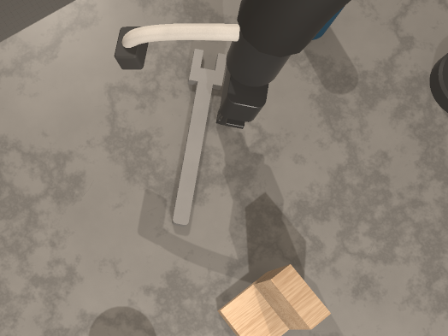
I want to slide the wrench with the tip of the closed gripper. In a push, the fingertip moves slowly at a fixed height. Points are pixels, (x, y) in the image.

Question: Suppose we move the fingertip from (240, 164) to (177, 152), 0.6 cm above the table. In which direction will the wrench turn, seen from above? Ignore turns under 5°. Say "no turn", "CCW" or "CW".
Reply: CW
